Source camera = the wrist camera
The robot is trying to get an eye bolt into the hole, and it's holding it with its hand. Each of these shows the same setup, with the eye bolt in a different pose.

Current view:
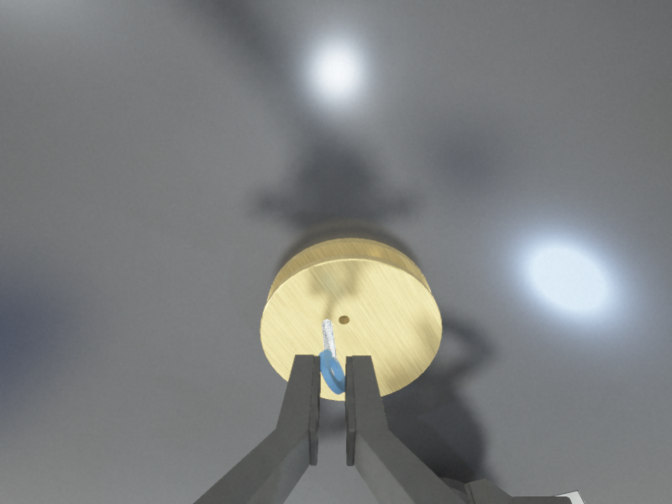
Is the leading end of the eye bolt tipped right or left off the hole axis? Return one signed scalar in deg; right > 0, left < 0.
-6
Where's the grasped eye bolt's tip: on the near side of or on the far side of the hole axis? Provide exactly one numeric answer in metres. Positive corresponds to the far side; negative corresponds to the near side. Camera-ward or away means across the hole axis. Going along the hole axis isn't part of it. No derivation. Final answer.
0.0013
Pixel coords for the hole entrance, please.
[343, 320]
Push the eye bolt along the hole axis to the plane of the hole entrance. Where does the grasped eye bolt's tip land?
[326, 322]
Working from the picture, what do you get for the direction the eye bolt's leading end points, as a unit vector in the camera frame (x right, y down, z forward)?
[-0.09, -0.48, 0.87]

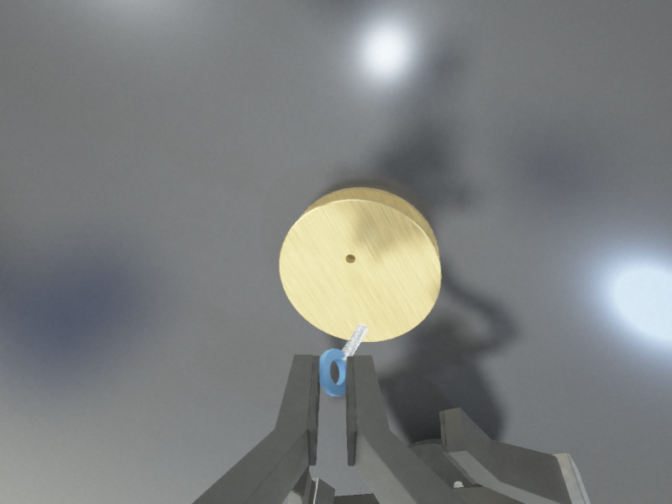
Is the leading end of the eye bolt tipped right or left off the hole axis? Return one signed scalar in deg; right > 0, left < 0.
13
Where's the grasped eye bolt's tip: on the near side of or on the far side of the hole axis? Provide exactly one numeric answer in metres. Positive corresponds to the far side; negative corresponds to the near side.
0.0125
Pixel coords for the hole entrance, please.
[350, 258]
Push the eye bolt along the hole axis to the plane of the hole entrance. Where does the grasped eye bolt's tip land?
[370, 290]
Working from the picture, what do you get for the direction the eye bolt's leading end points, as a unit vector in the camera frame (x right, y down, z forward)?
[0.43, -0.42, 0.79]

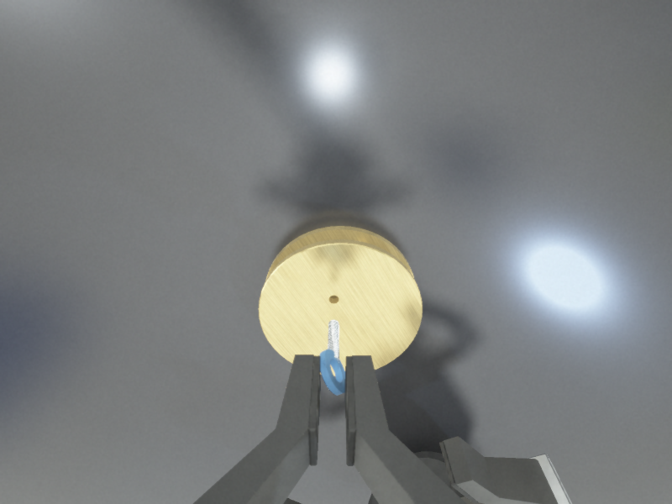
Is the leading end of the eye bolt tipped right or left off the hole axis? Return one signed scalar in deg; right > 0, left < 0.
0
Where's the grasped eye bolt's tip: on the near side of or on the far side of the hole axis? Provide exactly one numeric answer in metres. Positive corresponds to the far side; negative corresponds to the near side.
0.0000
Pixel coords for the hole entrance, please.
[333, 299]
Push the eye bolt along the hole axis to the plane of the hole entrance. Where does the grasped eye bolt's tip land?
[333, 299]
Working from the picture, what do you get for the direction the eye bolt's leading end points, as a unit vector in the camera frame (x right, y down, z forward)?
[0.01, -0.48, 0.88]

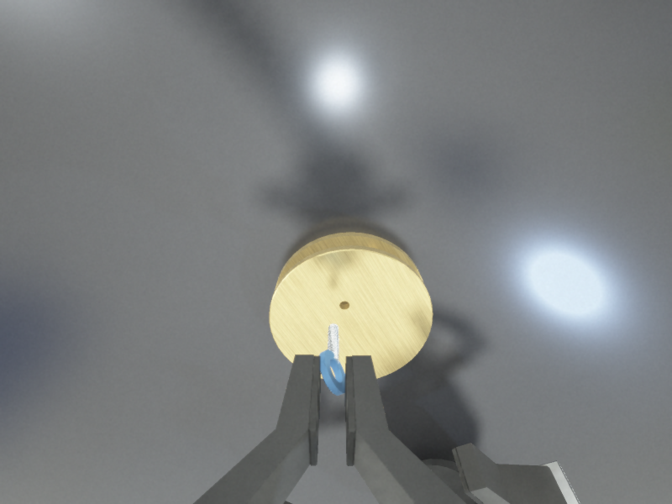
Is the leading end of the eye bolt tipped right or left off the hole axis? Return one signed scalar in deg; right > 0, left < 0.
0
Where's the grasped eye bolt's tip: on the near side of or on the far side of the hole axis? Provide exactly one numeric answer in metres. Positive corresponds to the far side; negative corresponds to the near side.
-0.0004
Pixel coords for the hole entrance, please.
[344, 305]
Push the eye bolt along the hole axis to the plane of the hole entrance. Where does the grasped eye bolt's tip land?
[333, 304]
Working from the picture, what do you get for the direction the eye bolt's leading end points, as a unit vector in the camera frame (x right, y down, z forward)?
[0.01, -0.41, 0.91]

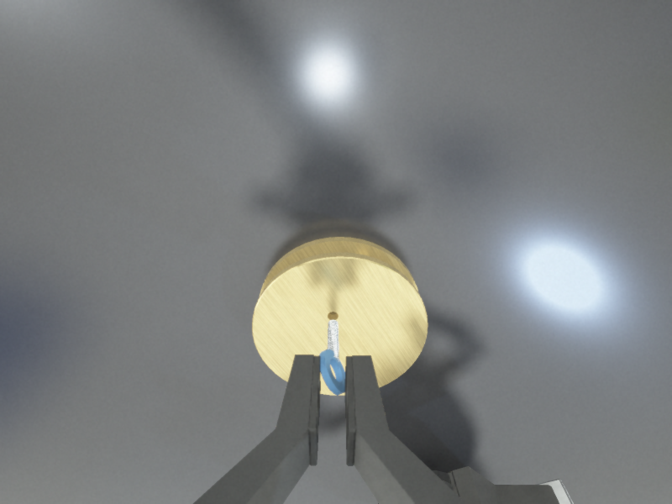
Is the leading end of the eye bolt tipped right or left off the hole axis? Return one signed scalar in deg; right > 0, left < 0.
0
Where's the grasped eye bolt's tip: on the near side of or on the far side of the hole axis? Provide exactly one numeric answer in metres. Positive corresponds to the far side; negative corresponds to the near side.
0.0000
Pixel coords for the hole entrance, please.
[332, 316]
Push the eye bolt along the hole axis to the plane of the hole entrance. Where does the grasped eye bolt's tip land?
[333, 316]
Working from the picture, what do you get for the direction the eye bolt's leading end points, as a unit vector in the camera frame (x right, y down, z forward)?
[0.00, -0.48, 0.88]

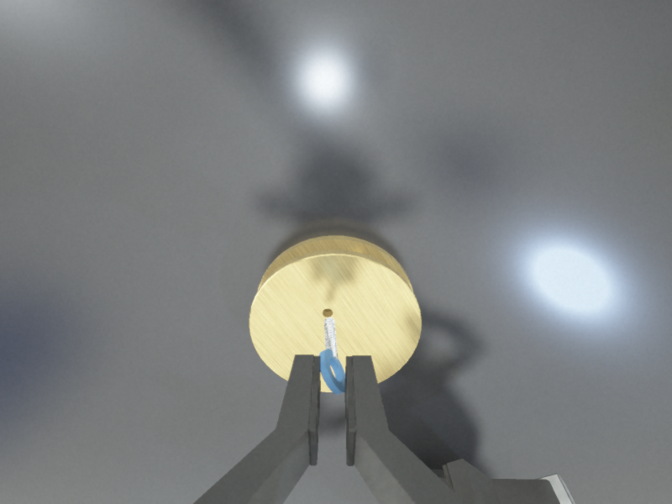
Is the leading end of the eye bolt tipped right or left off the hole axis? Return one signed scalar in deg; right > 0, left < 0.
-4
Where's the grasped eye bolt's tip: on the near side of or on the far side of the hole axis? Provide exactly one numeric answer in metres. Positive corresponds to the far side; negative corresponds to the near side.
-0.0017
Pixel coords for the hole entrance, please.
[327, 313]
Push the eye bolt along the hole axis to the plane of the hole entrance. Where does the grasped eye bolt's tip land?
[329, 309]
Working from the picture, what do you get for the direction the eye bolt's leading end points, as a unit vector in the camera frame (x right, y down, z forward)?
[-0.06, -0.52, 0.85]
